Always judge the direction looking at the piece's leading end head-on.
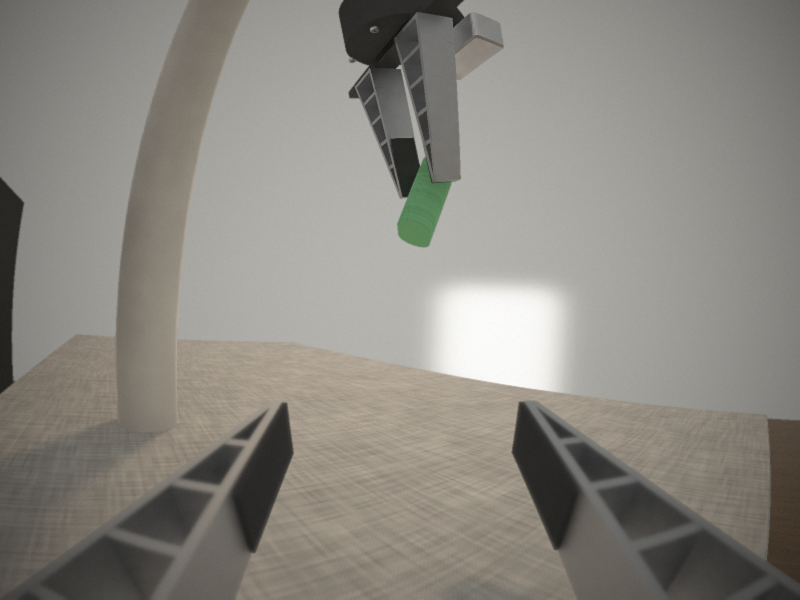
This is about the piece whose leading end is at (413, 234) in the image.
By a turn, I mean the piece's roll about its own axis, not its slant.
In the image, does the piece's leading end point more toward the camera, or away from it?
Toward
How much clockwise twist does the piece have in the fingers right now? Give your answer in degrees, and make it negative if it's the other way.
-31
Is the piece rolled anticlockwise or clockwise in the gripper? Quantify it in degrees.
Anticlockwise, 31°
